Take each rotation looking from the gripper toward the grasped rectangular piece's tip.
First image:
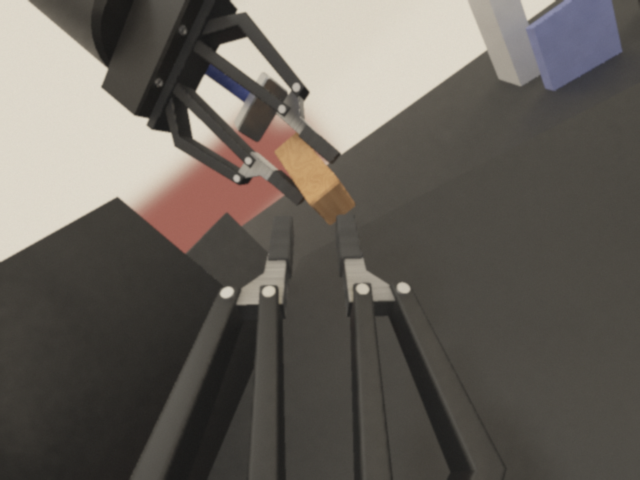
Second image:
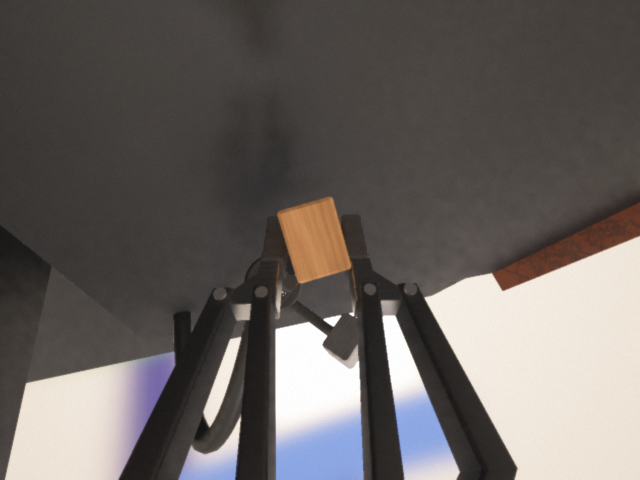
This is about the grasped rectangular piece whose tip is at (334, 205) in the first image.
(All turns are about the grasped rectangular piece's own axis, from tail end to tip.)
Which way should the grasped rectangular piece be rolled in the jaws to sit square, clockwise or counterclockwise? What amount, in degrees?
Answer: clockwise, 15°
